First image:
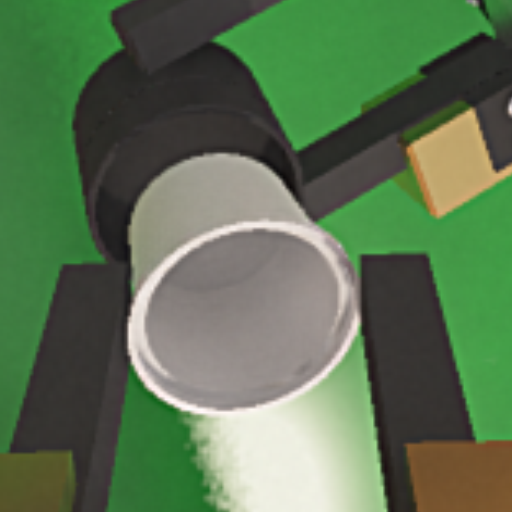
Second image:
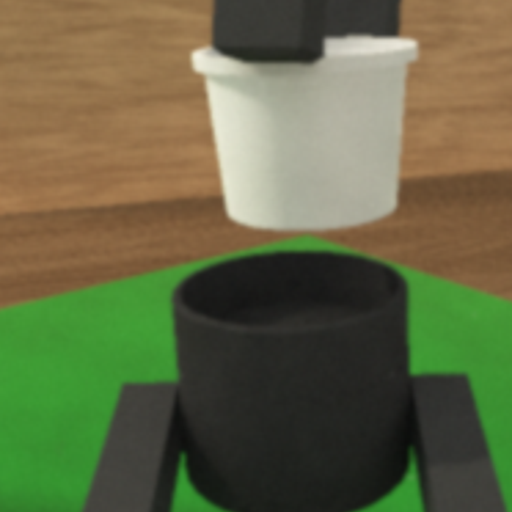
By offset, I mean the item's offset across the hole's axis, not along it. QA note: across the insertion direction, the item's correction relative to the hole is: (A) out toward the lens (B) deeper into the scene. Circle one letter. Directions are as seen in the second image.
B
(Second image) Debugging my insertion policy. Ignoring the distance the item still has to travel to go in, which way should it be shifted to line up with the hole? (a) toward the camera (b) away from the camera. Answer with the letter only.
b
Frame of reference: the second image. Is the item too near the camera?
Yes
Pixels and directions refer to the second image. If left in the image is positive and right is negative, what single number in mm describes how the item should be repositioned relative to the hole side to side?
+4 mm
